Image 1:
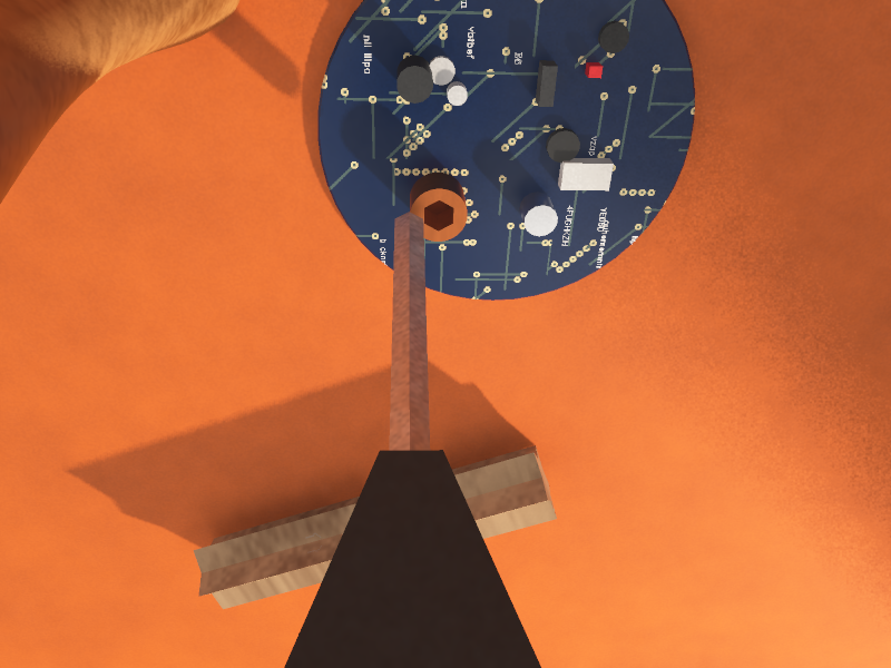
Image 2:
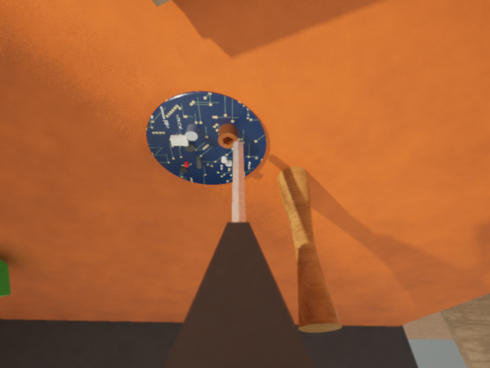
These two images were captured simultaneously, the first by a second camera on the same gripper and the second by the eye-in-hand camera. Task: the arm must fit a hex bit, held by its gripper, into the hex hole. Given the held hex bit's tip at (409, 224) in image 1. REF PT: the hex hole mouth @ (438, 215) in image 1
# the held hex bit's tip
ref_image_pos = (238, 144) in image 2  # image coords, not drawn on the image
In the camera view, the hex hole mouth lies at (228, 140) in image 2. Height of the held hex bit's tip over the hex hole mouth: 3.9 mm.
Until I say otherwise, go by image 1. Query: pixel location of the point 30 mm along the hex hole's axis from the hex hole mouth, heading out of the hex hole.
(446, 285)
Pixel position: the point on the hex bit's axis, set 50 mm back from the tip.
(409, 396)
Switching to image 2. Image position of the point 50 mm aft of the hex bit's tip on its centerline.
(238, 203)
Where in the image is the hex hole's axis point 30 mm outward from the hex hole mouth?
(226, 176)
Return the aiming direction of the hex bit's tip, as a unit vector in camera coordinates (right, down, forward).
[-0.02, -0.67, 0.75]
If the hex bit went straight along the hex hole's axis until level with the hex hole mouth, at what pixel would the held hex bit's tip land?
(238, 140)
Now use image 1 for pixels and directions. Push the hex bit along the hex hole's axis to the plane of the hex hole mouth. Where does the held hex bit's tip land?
(408, 216)
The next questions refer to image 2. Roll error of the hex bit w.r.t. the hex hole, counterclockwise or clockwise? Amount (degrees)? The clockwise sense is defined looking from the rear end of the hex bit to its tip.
counterclockwise, 0.8°
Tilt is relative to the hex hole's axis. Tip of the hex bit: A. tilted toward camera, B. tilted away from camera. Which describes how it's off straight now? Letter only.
B
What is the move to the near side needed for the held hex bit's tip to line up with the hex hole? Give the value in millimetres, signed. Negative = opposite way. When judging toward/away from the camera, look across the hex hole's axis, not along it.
-0.5
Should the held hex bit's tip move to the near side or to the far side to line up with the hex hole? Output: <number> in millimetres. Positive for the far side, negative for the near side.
+0.5
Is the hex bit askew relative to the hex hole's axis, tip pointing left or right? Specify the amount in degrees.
left, 0.2°
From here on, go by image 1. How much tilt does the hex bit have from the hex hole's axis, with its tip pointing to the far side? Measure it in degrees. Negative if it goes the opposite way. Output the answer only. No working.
-7.6
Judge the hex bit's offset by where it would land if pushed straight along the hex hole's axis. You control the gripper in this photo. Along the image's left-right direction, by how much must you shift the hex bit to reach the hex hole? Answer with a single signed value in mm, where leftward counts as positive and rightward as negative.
-6.4 mm
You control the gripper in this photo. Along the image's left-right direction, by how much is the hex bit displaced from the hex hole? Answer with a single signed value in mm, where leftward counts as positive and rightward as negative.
+6.4 mm
